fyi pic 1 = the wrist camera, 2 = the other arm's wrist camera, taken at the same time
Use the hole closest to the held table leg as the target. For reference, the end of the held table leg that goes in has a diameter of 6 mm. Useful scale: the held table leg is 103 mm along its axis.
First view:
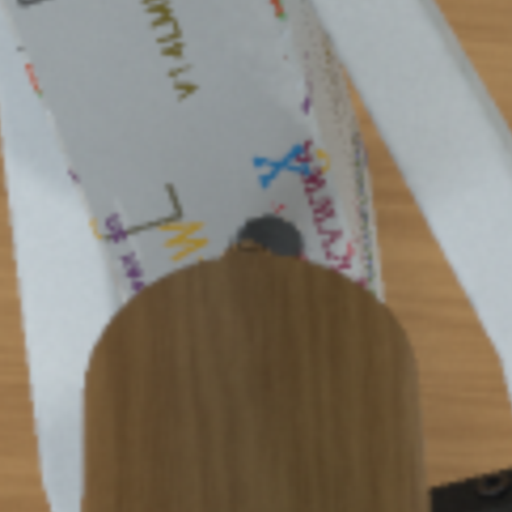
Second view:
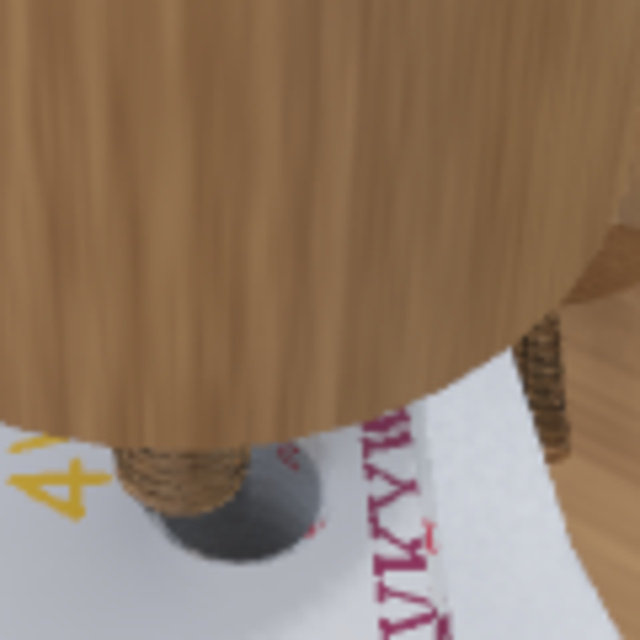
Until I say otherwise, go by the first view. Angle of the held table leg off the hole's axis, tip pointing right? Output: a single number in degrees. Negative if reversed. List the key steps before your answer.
Tip at (246, 264)
30 mm back along its center line: (252, 445)
If it were straight, that would be at (252, 444)
The difference has a component of 0.0 px left
At about 10.72 px/mm, that's 0.0 / 10.72 = 0.0 mm
Its back end leans asin(0.0 / 30) = 0° that way
Final answer: 0
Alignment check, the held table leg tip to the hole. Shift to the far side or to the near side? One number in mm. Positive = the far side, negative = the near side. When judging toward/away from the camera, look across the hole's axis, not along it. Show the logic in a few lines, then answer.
The first view: tip at (246, 264), hole at (268, 250)
The second view: tip at (181, 462), hole at (238, 483)
Let g be the gap along the axis, d the offset away from the first view's camera, and s the offset to the right in the first view
s ≈ -2.4 mm
In the first view it looks 1.3 mm out along the axis: 0.54 g + 0.84 d + 0.01 s = 1.3
In the second view it looks 0.8 mm out along the axis: 0.58 g - 0.8 d - 0.15 s = 0.8
Solving: g = 1.6 mm, d = 0.6 mm
Final answer: -0.6
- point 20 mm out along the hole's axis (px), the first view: (274, 364)
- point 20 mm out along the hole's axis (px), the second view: (245, 171)
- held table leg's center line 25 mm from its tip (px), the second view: (177, 49)
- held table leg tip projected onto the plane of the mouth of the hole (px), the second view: (181, 483)
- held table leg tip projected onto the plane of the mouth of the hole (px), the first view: (246, 256)
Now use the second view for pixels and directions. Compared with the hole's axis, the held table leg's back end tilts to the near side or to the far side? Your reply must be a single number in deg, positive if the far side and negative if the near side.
0
